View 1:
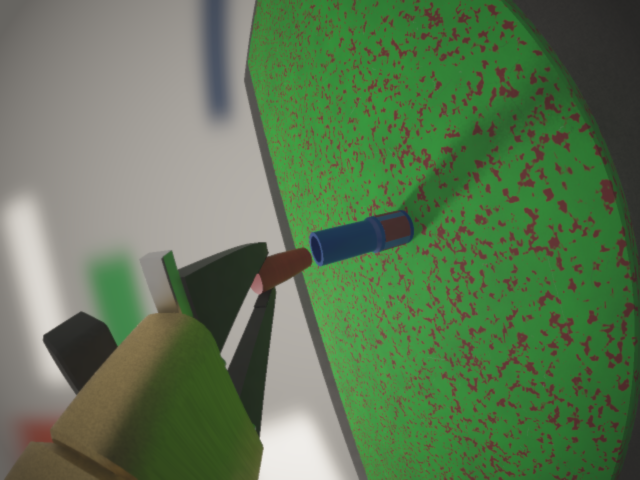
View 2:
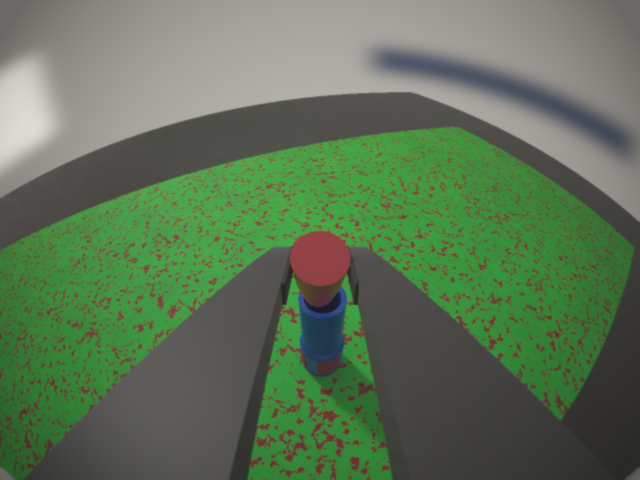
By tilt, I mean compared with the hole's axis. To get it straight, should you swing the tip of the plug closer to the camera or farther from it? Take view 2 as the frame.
closer
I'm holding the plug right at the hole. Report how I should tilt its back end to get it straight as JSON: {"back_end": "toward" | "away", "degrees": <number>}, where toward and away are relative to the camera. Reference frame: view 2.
{"back_end": "away", "degrees": 21}
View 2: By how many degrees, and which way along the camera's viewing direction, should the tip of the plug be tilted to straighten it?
21° toward the camera
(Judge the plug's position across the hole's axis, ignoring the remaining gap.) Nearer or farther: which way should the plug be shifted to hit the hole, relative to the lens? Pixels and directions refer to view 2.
Farther
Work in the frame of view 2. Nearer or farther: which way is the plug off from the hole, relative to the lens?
Nearer
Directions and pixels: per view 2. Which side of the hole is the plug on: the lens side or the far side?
the lens side
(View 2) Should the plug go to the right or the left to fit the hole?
It should go to the right.
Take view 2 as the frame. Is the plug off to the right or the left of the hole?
It's off to the left.
